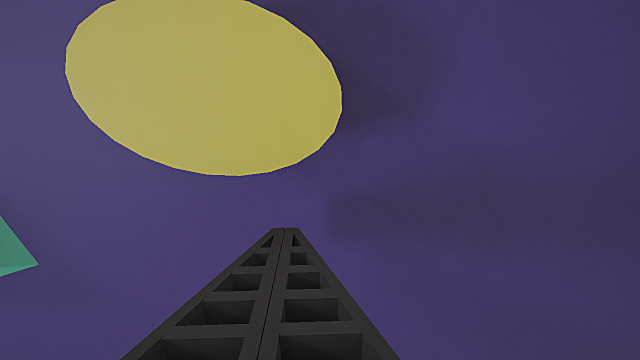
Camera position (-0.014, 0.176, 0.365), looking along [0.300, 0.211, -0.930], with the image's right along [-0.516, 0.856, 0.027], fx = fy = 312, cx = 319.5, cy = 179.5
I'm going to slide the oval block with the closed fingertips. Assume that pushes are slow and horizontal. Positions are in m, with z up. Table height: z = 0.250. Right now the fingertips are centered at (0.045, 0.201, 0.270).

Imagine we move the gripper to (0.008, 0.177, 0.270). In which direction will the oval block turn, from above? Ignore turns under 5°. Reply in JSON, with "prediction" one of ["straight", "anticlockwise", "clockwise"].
{"prediction": "anticlockwise"}

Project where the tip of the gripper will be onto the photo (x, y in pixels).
(278, 123)

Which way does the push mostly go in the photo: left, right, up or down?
up

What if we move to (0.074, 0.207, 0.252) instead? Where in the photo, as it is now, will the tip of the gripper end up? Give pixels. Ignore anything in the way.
(268, 278)

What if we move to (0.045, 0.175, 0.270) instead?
(217, 215)
